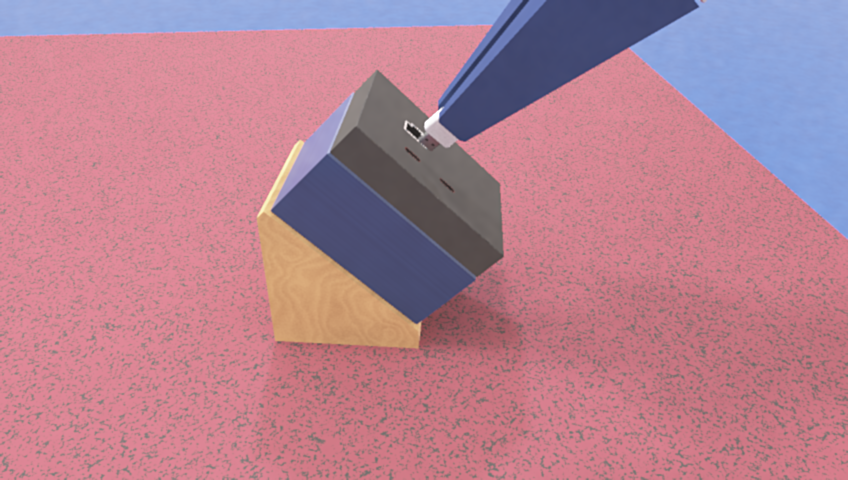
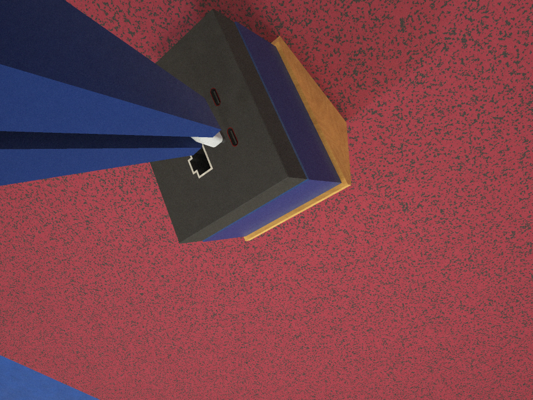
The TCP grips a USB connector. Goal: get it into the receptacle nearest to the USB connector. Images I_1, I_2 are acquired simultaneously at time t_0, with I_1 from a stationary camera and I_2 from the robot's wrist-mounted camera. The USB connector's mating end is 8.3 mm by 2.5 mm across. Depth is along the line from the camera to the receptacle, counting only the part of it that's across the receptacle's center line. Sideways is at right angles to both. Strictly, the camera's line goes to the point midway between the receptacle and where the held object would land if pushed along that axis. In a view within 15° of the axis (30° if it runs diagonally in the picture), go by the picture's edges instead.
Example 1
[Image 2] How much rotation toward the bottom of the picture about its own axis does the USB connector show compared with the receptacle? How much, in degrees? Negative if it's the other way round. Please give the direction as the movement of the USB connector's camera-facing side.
-6
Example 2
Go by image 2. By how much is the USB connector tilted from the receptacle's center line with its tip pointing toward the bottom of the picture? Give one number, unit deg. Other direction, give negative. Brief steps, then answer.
Tip at (220, 134)
10 mm back along its center line: (207, 129)
If it were straight, that would be at (205, 131)
The difference has a component of 2.2 px toward the top of the picture
At about 2.5 px/mm, that's 2.2 / 2.5 = 0.9 mm
Its back end leans asin(0.9 / 10) = 5° that way, so its tip points toward the bottom of the picture
Answer: +5
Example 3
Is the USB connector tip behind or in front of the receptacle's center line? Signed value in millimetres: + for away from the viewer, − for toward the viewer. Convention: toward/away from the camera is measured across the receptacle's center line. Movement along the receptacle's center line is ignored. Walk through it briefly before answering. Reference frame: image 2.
Image 2: tip at (220, 134), receptacle at (232, 136)
Image 1: tip at (424, 145), receptacle at (412, 154)
Let g be the gap along the axis, d the offset away from image 2's camera, and s the offset downward in image 2
s ≈ 0.1 mm
In image 2 it looks 5.1 mm out along the axis: 0.6 g + 0.8 d = 5.1
In image 1 it looks 6.6 mm out along the axis: 0.93 g + 0.34 d + 0.16 s = 6.6
Solving: g = 6.5 mm, d = 1.5 mm
Answer: +1.5
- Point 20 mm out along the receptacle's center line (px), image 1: (445, 124)
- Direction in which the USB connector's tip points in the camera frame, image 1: [-0.68, 0.50, 0.54]
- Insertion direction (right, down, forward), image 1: [-0.69, 0.57, 0.44]
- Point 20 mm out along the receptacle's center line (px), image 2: (202, 130)
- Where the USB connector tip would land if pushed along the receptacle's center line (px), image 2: (229, 136)
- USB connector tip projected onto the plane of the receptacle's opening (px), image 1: (414, 154)
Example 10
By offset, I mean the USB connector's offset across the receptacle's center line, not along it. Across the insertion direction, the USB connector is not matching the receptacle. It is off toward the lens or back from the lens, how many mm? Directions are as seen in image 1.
Back from the lens, 1.3 mm.
